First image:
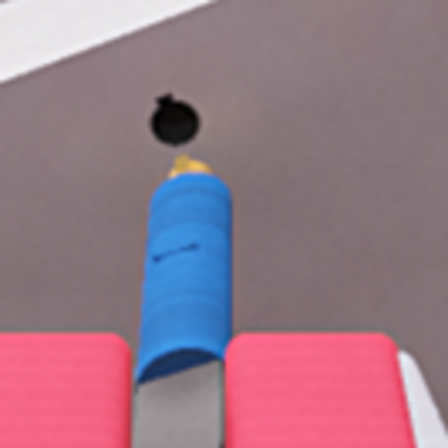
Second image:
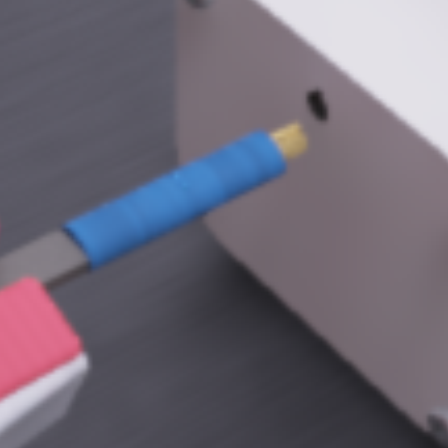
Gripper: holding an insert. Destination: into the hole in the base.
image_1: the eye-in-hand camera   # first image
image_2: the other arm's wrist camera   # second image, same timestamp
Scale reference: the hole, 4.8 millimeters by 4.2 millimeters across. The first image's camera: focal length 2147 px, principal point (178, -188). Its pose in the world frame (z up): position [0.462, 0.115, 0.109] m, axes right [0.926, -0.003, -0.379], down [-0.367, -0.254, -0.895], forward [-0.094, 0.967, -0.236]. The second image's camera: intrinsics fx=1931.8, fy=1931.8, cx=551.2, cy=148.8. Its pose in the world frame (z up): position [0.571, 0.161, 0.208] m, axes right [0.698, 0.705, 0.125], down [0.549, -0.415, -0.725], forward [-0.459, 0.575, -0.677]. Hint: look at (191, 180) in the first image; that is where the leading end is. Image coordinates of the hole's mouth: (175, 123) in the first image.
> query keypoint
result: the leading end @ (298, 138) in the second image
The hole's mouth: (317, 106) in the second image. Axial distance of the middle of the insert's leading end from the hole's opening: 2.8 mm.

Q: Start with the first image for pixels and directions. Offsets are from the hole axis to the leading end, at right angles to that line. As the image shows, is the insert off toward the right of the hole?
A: Yes

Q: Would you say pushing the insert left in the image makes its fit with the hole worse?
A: No

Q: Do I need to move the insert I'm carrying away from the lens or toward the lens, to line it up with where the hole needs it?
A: I need to move it toward the lens.

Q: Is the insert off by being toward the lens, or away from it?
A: Away from the lens, 4.0 mm.

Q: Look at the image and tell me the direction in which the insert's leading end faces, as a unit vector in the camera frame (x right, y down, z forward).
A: [0.02, -0.26, 0.97]

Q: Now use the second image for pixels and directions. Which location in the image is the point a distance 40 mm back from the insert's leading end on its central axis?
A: (22, 275)

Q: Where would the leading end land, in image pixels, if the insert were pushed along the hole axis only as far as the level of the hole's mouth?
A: (315, 129)

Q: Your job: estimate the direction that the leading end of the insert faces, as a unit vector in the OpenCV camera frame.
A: [0.72, -0.40, 0.56]

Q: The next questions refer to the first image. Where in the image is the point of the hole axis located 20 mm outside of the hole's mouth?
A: (175, 227)

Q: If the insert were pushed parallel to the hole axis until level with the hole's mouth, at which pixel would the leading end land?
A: (191, 166)

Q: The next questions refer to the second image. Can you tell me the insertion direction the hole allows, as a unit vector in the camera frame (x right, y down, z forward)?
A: [0.70, -0.42, 0.58]

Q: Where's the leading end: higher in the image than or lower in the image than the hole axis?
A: lower

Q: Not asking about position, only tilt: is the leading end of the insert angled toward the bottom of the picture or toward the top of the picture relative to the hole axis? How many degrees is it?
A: down, 1°
